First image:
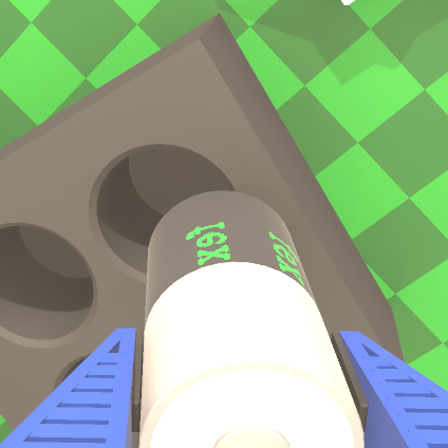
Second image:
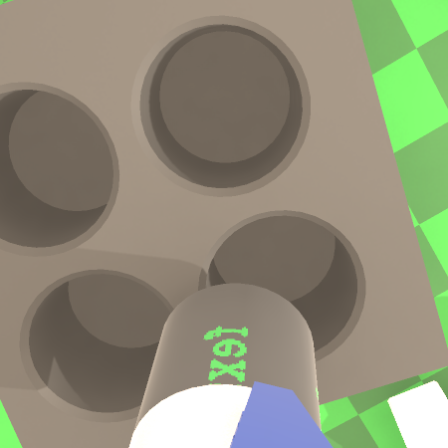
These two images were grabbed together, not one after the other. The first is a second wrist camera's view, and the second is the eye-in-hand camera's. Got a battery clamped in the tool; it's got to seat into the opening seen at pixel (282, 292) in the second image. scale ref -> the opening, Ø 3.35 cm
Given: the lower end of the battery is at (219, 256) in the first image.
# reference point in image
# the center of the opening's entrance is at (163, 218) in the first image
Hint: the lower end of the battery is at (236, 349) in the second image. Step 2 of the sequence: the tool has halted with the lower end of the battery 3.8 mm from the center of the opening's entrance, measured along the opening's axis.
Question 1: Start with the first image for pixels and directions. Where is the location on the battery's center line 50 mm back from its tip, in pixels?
(243, 403)
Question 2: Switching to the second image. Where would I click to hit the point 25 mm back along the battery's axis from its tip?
(229, 431)
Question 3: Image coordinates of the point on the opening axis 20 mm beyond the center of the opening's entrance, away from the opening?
(289, 329)
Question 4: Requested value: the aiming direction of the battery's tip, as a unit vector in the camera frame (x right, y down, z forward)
[0.03, -0.39, 0.92]
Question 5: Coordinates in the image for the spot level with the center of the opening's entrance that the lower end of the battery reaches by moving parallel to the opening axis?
(237, 341)
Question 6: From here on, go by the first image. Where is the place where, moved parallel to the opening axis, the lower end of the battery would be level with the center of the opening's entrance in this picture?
(221, 249)
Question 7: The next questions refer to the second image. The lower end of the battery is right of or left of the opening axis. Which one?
Left
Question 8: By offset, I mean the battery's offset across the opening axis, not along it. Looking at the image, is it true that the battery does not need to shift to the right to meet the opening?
No
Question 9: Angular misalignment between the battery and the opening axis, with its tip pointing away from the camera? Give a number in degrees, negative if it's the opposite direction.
-10
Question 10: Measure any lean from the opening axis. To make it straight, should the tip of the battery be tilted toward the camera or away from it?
The tip should be tilted 10° away from the camera.
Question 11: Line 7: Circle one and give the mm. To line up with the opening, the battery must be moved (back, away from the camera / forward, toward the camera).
Forward, toward the camera, 10.8 mm
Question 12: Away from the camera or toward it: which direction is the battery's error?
Away from the camera.
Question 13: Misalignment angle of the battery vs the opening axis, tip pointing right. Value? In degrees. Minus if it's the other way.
4
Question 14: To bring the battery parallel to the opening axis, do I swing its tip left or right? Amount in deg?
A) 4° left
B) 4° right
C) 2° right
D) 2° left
A
